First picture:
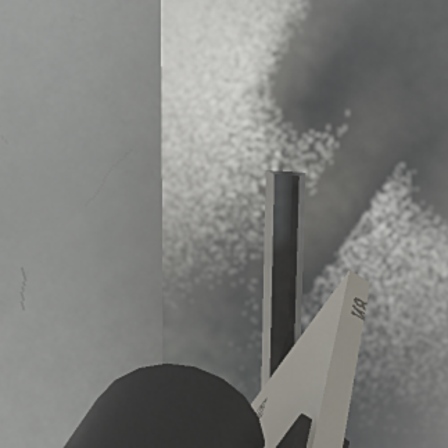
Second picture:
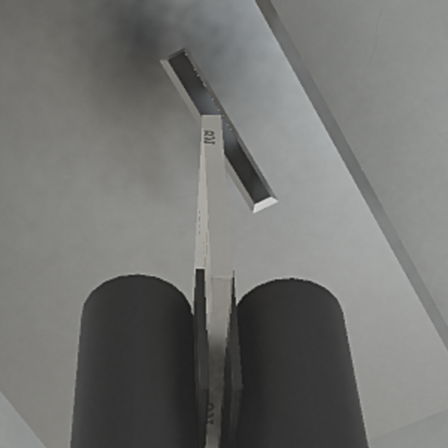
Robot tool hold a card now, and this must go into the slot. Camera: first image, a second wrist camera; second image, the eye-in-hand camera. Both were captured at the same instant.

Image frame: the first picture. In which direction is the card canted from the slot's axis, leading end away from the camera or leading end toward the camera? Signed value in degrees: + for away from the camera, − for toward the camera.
+1

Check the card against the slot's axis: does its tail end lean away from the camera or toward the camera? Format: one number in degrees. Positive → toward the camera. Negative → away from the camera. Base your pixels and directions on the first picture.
+1

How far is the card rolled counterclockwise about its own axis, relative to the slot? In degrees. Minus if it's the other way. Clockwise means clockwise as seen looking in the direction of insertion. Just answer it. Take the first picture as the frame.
-31

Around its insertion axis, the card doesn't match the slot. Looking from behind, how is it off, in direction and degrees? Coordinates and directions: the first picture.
Clockwise by 31°
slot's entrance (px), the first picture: [282, 290]
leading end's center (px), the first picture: [284, 377]
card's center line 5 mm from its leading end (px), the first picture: [275, 410]
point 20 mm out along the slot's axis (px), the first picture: [242, 407]
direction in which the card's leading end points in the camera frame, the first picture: [-0.01, -0.26, 0.97]
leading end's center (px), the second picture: [206, 202]
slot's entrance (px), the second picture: [221, 133]
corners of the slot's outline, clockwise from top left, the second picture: [167, 62], [184, 53], [271, 199], [255, 207]
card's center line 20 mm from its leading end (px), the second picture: [211, 301]
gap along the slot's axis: 15.2 mm
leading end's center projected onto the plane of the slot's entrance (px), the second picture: [202, 142]
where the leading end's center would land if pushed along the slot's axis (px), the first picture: [309, 292]
